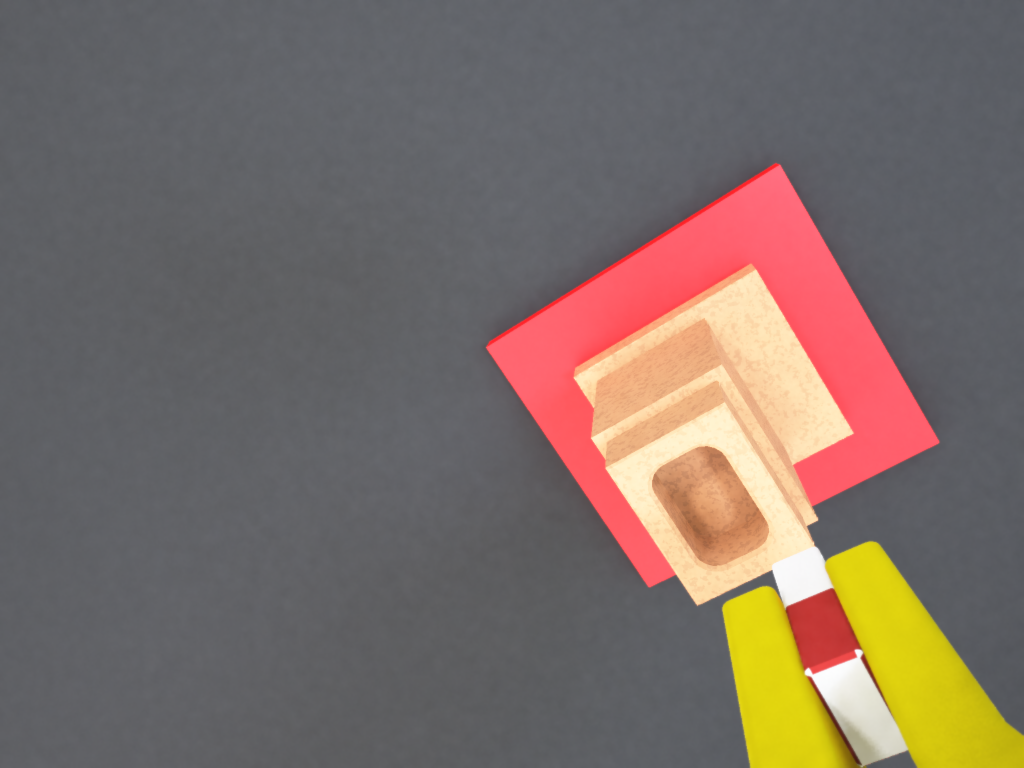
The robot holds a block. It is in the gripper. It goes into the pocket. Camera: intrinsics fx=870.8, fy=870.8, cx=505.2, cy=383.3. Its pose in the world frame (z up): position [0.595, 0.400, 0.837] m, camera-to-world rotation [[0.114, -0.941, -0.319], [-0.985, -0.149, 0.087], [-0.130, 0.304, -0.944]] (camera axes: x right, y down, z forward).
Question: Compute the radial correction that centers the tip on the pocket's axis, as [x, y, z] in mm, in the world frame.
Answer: [-1.5, 11.4, 0.0]
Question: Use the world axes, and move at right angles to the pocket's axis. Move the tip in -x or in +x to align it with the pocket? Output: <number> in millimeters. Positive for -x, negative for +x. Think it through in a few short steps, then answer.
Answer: Move right ≈ -10.9 mm, along [0.44, -0.90, 0.00]
Move away from the camera ≈ -3.6 mm, along [-0.90, -0.44, 0.00]
x: -10.9 × 0.44 + -3.6 × -0.9 = -1.6 mm
So: +1.6
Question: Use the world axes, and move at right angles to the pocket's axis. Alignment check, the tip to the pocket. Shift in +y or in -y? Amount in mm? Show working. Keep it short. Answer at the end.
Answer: Move right ≈ -10.9 mm, along [0.44, -0.90, 0.00]
Move away from the camera ≈ -3.6 mm, along [-0.90, -0.44, 0.00]
y: -10.9 × -0.9 + -3.6 × -0.44 = 11.4 mm
So: 11.4 mm +y
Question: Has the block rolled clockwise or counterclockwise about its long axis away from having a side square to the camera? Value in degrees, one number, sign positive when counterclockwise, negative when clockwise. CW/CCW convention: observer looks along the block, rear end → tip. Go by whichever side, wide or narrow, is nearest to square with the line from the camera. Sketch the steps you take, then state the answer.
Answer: Across its tip, its midline runs from [796, 603] to [834, 587]
Square to the camera, that would run from [795, 601] to [835, 589]
So it's rolled about 7° counterclockwise
So: +7
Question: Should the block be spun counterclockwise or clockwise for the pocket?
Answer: Counterclockwise
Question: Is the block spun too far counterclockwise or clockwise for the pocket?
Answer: Clockwise
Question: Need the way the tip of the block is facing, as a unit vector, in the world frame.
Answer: [0.00, 0.00, -1.00]
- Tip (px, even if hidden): [815, 595]
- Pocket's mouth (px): [710, 509]
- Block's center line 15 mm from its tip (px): [841, 663]
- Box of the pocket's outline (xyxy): [652, 449, 769, 566]
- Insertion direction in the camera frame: [0.13, -0.30, 0.94]
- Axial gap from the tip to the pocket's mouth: 25.2 mm
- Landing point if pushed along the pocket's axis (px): [783, 512]
